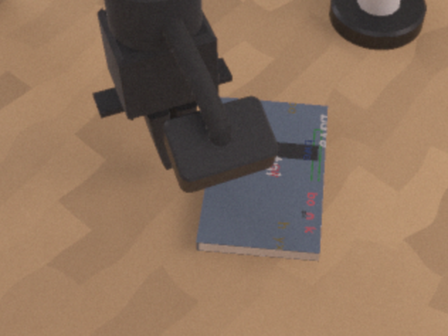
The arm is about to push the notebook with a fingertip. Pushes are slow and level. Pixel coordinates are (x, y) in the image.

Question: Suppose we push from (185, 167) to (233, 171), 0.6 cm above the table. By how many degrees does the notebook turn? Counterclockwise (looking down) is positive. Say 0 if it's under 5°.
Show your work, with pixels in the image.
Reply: In the image, it goes mostly right.
The center of mass is at (266, 173).
The push's line passes through the center of mass.
Pushing right, through the center of mass, slides it with almost no turn.
Answer: 0
